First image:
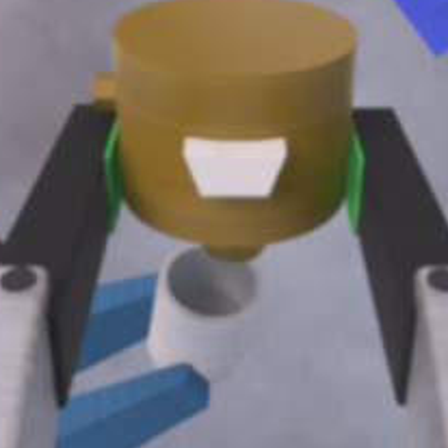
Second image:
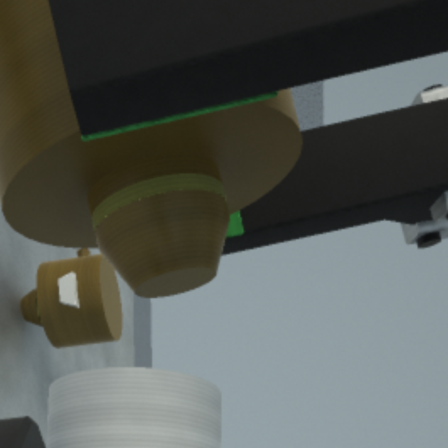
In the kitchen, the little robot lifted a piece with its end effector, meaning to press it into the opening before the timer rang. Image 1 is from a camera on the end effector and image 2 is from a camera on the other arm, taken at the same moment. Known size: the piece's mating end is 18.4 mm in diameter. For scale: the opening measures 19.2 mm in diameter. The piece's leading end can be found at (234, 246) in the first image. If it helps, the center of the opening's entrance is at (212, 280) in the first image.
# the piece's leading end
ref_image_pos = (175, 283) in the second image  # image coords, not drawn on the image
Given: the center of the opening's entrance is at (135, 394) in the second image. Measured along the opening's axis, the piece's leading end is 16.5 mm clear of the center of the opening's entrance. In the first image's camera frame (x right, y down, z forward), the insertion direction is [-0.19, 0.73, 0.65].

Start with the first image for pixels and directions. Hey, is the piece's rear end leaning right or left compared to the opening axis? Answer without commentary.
left

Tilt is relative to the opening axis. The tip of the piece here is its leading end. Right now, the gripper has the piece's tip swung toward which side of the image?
Right

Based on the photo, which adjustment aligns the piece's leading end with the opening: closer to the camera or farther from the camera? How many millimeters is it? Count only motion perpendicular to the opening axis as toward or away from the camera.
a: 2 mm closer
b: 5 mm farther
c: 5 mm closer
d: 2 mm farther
b

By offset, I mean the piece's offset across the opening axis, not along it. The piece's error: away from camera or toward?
Toward the camera.
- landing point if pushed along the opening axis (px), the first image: (221, 299)
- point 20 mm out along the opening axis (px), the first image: (226, 214)
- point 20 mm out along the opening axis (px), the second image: (139, 251)
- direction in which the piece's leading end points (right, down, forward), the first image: [-0.03, 0.88, 0.47]
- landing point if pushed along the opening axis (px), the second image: (173, 399)

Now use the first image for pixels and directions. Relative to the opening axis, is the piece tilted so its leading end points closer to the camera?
yes
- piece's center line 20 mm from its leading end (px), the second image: (142, 142)
